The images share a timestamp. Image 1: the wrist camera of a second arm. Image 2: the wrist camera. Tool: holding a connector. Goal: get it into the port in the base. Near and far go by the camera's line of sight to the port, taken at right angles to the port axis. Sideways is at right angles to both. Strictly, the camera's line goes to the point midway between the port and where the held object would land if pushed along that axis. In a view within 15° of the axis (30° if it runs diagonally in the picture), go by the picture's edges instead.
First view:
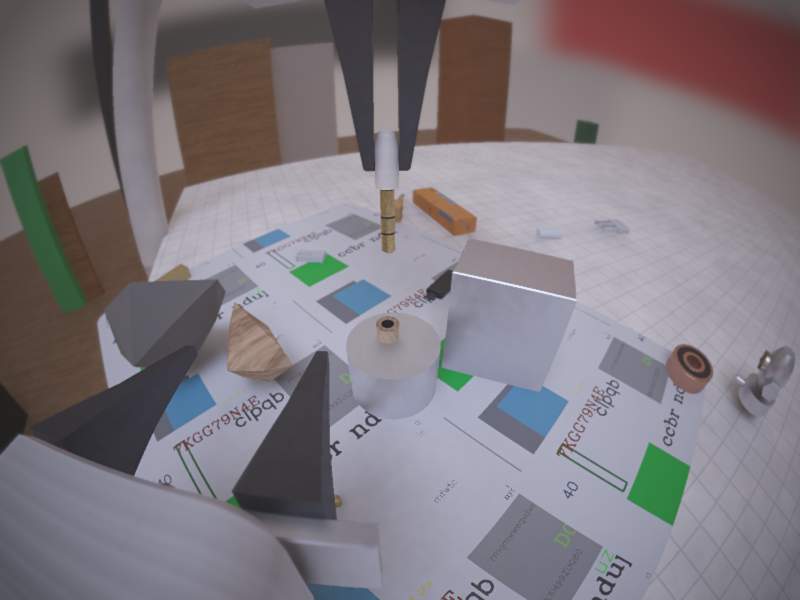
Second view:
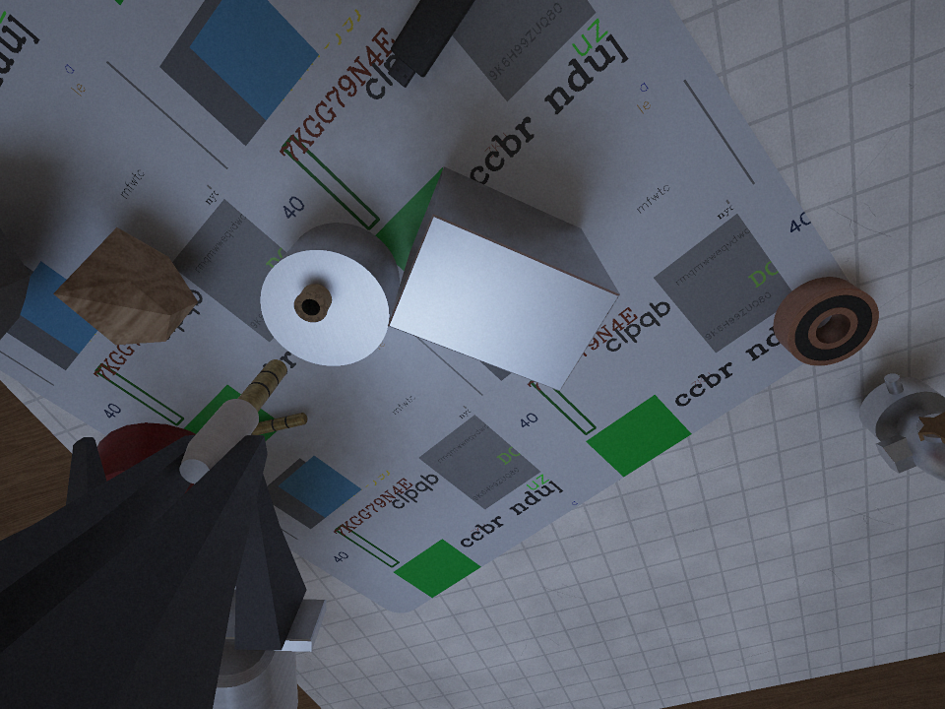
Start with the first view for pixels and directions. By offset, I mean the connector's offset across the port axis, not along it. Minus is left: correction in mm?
-1.2 mm
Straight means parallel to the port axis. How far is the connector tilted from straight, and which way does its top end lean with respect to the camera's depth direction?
7 degrees, top end away from the camera
